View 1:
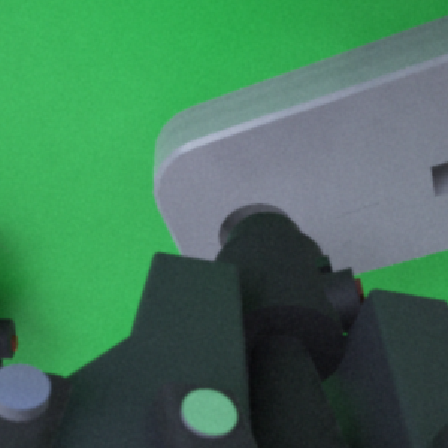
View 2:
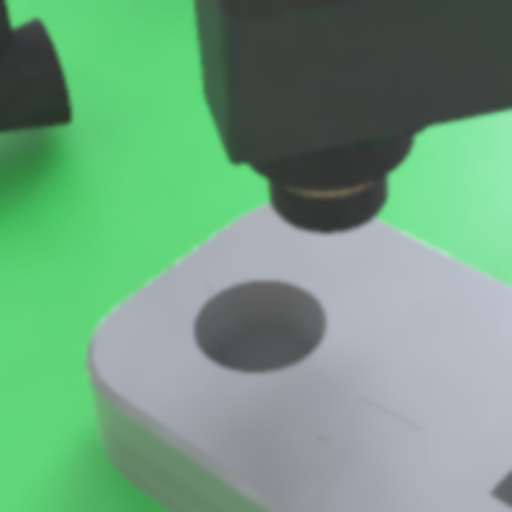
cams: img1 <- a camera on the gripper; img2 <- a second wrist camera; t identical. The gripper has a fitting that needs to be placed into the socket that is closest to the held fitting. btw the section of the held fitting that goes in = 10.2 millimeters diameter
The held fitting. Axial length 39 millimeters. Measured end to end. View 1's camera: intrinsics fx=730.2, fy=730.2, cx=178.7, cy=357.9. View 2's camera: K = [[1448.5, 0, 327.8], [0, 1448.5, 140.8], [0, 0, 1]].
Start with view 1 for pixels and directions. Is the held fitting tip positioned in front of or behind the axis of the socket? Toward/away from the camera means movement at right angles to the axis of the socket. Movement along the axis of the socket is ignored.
in front
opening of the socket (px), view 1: (256, 234)
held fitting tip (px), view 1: (263, 241)
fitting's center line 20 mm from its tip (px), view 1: (278, 349)
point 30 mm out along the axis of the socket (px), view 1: (274, 385)
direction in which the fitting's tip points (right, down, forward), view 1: [0.00, -0.74, 0.68]
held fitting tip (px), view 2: (329, 196)
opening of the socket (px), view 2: (260, 324)
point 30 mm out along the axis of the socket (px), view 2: (233, 31)
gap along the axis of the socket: 10.9 mm
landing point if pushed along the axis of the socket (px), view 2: (333, 292)
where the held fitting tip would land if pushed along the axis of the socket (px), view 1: (257, 193)

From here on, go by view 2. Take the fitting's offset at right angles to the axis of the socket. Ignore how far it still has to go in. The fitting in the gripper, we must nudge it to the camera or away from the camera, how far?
To the camera, 3.5 mm.

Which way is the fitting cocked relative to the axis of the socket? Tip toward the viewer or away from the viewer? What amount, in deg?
0°
